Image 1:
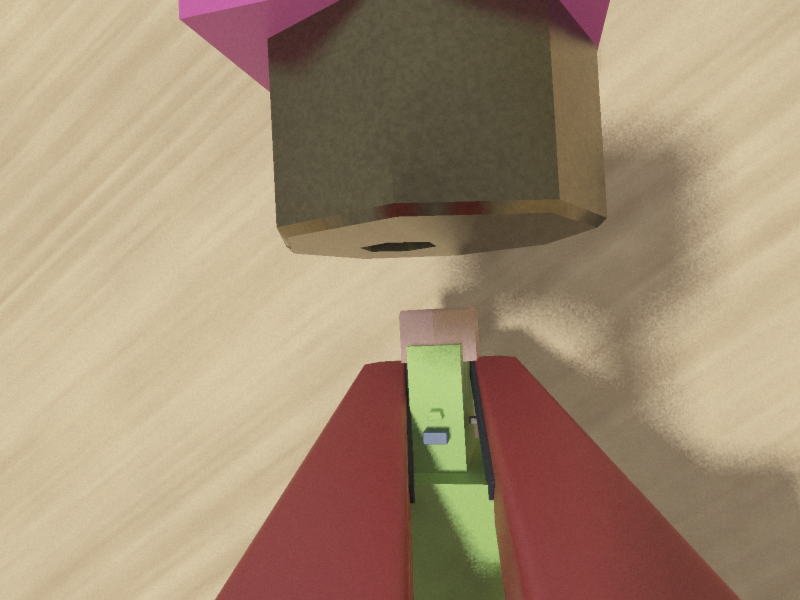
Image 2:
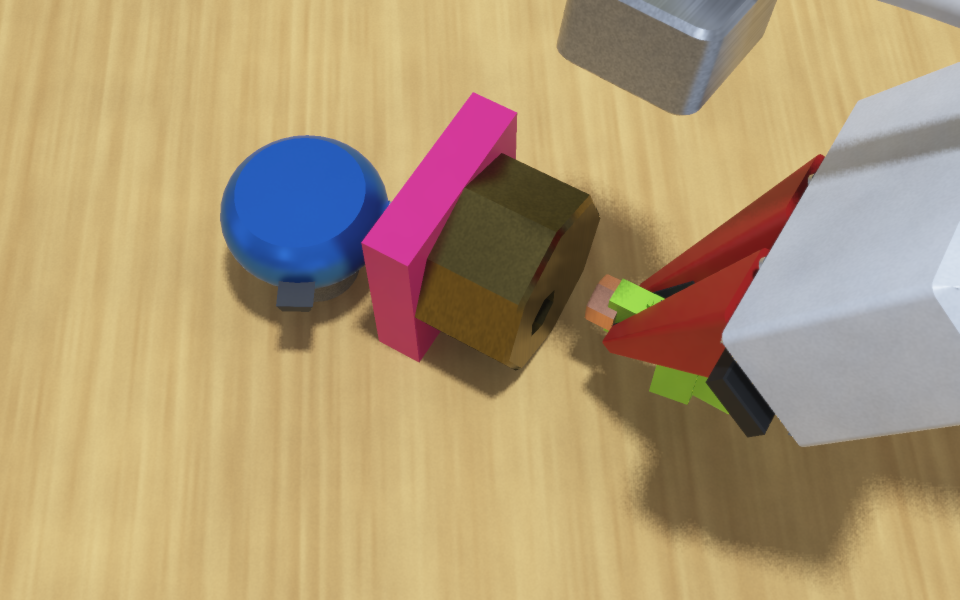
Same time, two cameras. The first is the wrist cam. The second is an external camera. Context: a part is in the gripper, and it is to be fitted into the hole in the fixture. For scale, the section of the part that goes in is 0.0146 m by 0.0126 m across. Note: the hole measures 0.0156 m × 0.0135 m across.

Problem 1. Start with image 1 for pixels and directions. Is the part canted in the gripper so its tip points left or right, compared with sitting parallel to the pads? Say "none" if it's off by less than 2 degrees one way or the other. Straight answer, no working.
none
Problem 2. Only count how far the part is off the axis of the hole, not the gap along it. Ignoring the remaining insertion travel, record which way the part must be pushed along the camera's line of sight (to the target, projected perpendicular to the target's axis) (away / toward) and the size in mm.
Away, 9.9 mm
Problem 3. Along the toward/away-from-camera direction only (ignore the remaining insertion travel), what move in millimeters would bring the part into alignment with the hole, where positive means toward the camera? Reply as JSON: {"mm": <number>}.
{"mm": -9.9}
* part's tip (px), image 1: [438, 308]
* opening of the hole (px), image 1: [398, 247]
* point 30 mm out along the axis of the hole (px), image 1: [407, 403]
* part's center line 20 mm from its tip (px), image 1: [445, 424]
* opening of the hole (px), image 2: [543, 313]
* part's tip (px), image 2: [595, 295]
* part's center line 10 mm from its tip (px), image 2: [625, 311]
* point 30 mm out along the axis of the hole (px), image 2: [633, 358]
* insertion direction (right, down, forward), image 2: [-0.86, -0.44, 0.25]
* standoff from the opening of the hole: 12.3 mm
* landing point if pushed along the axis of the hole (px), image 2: [558, 277]
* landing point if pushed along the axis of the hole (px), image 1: [434, 238]
